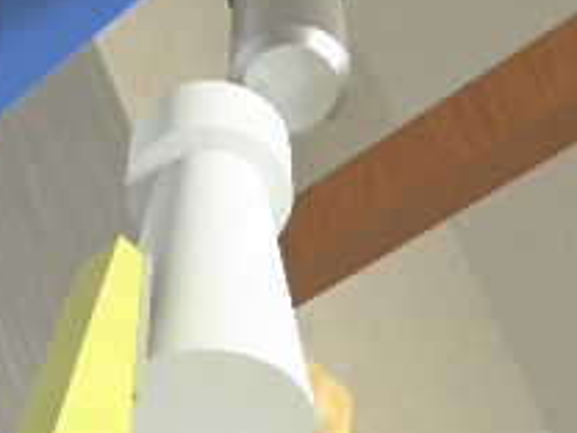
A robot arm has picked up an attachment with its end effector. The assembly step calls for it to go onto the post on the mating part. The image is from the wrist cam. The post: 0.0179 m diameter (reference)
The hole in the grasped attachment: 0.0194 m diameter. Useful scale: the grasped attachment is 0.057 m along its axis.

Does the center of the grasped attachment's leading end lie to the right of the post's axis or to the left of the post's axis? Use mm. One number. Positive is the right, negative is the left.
-11.9

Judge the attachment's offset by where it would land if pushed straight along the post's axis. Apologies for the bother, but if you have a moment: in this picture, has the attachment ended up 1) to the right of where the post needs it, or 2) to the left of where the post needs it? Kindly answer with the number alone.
2

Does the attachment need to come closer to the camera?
Yes.

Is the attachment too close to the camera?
No.

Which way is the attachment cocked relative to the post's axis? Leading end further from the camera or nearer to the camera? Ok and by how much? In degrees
1 deg nearer

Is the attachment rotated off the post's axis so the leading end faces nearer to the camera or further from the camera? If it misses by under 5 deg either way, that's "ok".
ok

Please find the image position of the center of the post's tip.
(290, 89)

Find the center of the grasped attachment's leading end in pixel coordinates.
(210, 151)

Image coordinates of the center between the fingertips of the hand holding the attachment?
(224, 346)

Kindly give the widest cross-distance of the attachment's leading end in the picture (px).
158

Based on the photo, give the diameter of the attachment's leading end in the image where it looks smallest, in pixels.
135

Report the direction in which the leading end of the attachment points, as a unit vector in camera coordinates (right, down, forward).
[0.00, -0.72, 0.69]

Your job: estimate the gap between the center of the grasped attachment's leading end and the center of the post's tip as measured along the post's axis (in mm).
0.5

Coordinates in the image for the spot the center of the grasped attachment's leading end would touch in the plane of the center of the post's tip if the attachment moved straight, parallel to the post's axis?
(210, 149)
